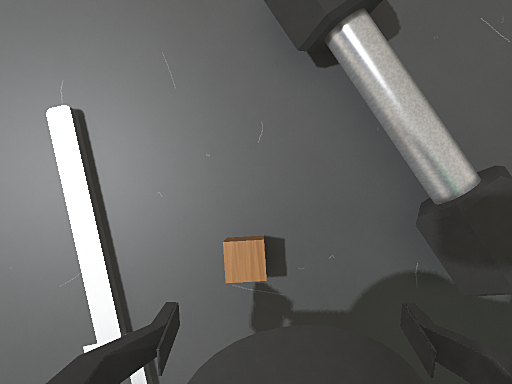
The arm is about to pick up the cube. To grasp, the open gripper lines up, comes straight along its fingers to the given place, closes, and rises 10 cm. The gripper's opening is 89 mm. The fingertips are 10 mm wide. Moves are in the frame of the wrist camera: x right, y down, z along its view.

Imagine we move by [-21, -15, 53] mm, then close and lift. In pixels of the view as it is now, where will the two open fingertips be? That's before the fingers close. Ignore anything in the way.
[160, 254] and [324, 254]

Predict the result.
It's held firmly, and lifts cleanly.

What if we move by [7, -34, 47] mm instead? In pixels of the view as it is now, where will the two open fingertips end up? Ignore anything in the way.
[211, 221] and [381, 220]

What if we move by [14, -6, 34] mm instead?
[221, 278] and [402, 279]

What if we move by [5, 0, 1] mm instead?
[191, 312] and [411, 313]

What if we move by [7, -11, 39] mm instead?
[208, 268] and [385, 268]
